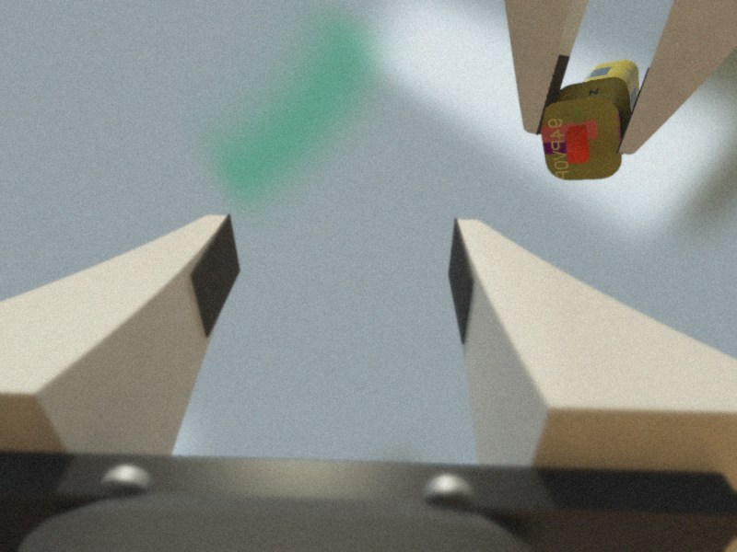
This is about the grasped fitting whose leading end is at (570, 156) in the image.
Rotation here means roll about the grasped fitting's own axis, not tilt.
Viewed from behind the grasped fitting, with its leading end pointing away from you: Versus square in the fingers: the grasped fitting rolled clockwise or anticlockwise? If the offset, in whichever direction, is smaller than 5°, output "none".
clockwise
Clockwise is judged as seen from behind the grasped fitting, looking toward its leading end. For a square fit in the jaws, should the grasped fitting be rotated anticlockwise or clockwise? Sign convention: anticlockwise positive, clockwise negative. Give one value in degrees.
20
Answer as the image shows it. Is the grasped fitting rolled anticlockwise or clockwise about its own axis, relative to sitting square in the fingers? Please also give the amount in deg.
anticlockwise, 20°
